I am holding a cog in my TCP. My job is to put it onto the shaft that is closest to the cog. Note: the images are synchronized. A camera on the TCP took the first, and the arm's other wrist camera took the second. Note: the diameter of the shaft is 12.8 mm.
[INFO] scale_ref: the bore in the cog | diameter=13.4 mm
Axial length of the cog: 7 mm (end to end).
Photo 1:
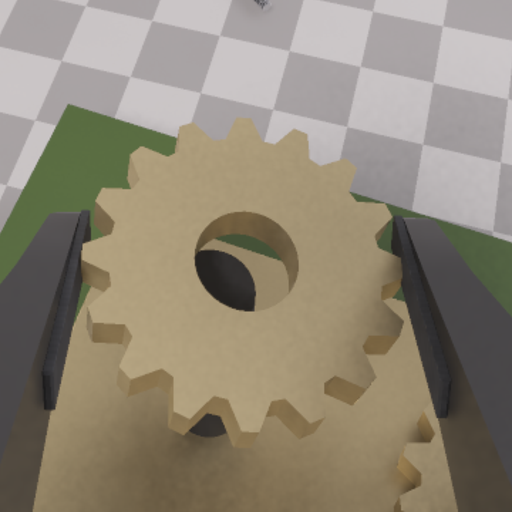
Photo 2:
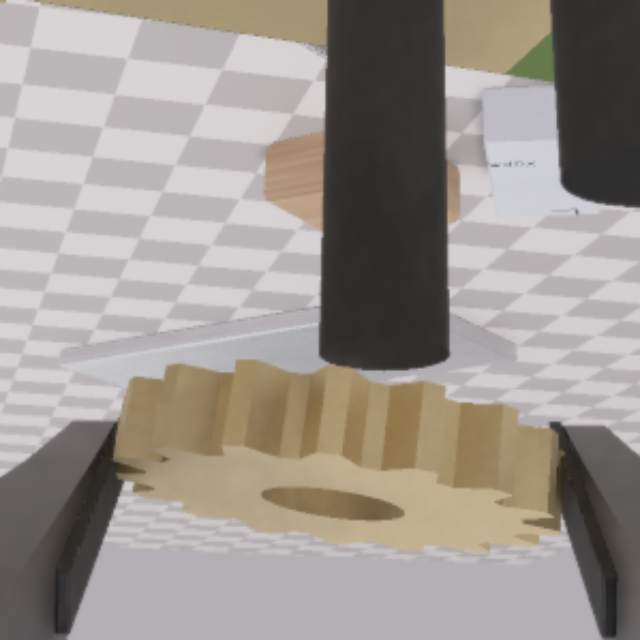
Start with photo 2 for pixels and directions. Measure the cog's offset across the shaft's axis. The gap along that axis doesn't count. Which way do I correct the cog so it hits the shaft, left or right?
right

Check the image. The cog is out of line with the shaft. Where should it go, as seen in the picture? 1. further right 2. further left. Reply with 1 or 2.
1

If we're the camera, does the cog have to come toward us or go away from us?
away from us

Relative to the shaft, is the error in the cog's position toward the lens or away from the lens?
Toward the lens

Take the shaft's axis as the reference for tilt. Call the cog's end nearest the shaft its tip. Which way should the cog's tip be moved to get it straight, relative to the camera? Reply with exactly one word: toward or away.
toward

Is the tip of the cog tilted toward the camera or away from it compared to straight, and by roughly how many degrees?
Away from the camera, 2°

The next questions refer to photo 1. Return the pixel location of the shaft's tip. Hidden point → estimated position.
(209, 292)

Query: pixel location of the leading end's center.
(239, 281)

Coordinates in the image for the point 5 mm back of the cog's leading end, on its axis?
(244, 266)

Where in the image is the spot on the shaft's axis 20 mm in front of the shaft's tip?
(209, 227)

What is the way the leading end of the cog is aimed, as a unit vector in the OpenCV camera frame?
[-0.11, 0.60, 0.79]

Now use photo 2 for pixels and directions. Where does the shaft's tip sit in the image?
(384, 355)

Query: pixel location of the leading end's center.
(343, 425)

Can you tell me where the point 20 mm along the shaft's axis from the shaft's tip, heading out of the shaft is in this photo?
(383, 578)

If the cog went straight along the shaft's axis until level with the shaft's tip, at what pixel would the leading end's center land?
(344, 351)

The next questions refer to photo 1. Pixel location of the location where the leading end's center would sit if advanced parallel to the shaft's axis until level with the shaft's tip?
(237, 302)
